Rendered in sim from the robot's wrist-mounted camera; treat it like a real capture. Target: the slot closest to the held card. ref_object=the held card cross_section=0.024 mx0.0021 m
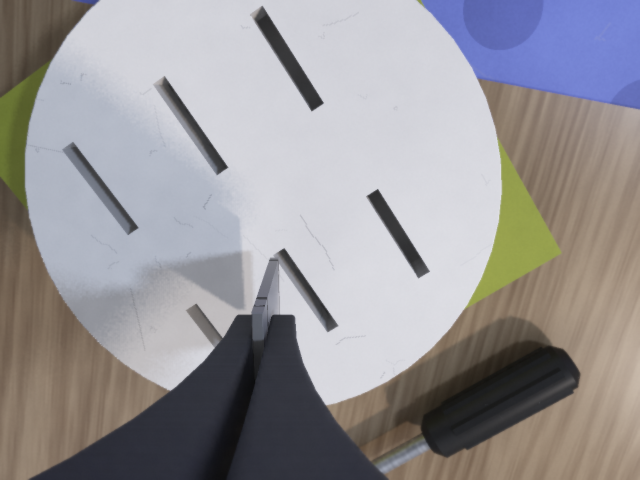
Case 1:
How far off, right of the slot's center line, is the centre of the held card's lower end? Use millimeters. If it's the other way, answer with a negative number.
-7
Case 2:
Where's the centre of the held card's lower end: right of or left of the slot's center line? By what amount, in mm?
Left, 7 mm
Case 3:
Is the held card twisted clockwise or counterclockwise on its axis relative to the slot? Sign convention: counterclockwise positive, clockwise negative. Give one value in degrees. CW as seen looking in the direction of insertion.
-33
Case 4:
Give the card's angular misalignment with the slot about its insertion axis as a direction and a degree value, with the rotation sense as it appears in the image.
clockwise 33 deg
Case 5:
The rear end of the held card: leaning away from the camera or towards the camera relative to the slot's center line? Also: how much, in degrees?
Away, 1°
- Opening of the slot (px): (306, 291)
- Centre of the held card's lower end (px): (275, 304)
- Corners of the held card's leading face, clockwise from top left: (270, 257), (279, 257), (281, 349), (272, 349)
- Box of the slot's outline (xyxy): [272, 247, 338, 332]
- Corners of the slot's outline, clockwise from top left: (272, 255), (284, 247), (338, 325), (327, 332)
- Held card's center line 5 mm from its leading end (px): (273, 313)
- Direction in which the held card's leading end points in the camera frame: [0.02, -0.28, 0.96]
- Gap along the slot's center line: 9 mm
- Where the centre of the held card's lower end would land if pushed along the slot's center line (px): (278, 291)
